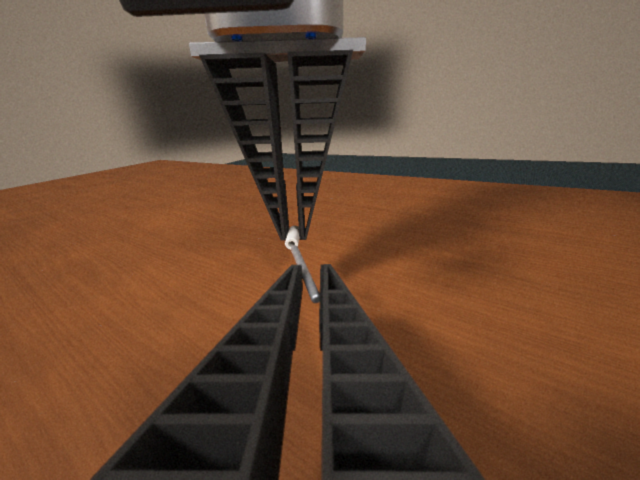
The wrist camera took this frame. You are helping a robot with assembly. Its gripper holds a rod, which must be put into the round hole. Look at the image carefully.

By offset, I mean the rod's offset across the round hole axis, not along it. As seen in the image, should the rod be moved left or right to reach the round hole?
Left
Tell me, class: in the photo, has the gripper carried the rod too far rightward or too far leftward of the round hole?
It has carried it too far rightward.
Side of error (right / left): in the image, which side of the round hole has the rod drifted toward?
Right
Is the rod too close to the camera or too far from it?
Too close
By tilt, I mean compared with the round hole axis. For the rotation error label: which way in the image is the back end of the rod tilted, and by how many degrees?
Right, 15°
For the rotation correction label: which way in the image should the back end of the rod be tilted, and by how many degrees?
Left, 15°
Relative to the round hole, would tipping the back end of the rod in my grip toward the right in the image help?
No
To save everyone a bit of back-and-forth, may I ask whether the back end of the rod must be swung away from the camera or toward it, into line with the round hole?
Away
